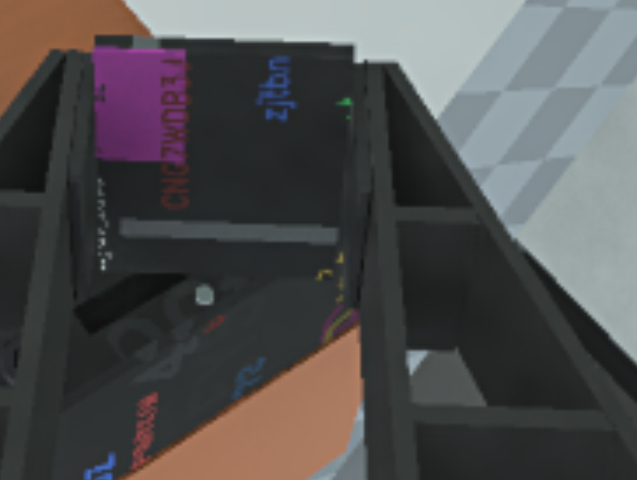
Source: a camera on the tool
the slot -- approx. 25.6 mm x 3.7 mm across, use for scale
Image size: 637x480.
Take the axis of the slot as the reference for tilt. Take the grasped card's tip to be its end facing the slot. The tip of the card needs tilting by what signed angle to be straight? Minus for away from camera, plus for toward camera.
-4.9°
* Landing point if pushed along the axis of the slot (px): (211, 305)
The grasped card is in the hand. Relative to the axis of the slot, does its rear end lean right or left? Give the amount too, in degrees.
Left, 4.3 degrees
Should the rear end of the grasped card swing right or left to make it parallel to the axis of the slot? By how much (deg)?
Right, 4.3 degrees
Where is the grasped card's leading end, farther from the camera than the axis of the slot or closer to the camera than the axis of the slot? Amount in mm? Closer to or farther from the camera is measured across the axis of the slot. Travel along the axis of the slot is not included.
Closer, 4.4 mm
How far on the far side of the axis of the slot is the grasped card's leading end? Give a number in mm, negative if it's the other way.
-4.4
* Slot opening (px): (179, 264)
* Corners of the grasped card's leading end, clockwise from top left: (102, 255), (331, 264), (332, 281), (101, 272)
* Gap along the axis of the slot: 7.1 mm
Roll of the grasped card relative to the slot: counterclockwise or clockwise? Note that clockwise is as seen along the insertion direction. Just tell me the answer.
Clockwise
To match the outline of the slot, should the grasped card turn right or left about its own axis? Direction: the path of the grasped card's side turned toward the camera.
Right
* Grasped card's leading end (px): (216, 268)
